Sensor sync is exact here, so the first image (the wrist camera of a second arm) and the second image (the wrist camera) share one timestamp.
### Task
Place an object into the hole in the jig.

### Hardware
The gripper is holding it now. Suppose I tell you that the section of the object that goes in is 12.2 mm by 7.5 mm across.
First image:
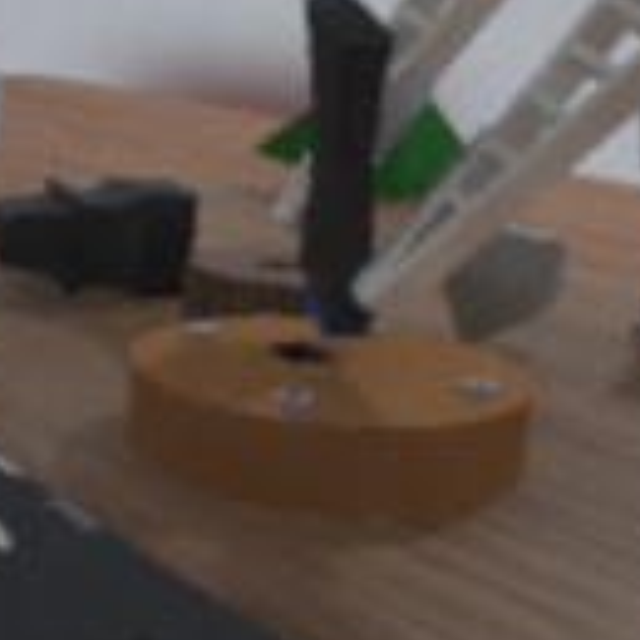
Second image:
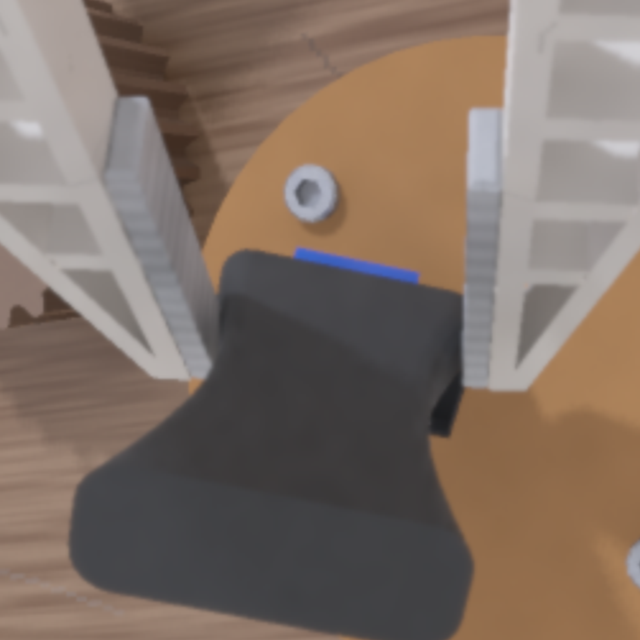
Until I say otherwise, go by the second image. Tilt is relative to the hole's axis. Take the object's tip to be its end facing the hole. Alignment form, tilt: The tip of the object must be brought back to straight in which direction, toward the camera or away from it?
The tip must be brought back 11° toward the camera.
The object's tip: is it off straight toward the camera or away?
Away, by 11°.
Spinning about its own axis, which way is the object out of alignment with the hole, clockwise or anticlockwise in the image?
It's out clockwise.
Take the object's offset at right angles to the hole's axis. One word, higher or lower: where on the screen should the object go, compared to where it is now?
lower
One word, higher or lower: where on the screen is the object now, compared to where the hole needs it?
higher
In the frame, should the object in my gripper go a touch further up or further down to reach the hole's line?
down
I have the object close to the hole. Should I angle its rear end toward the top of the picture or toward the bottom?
Top
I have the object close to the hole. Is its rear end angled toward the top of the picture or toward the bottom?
Bottom
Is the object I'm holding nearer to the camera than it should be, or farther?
It's farther than it should be.
